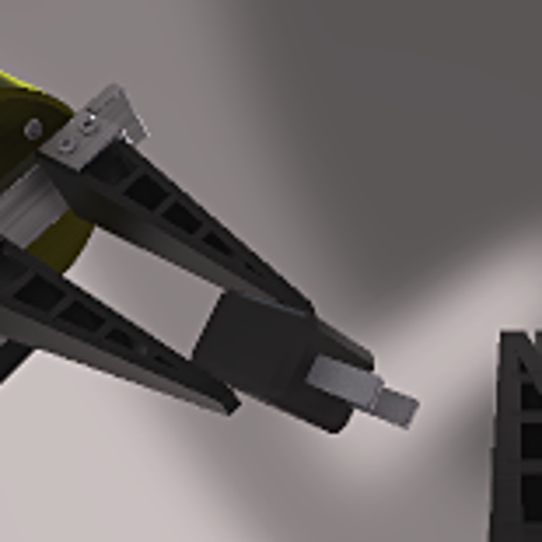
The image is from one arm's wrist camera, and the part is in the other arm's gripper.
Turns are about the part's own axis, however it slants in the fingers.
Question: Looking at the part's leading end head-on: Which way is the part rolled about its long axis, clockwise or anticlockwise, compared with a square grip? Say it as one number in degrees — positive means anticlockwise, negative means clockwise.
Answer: 20
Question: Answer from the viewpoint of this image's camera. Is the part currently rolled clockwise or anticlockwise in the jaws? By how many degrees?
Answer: anticlockwise, 20°
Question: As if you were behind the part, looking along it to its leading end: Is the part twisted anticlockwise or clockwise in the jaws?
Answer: clockwise
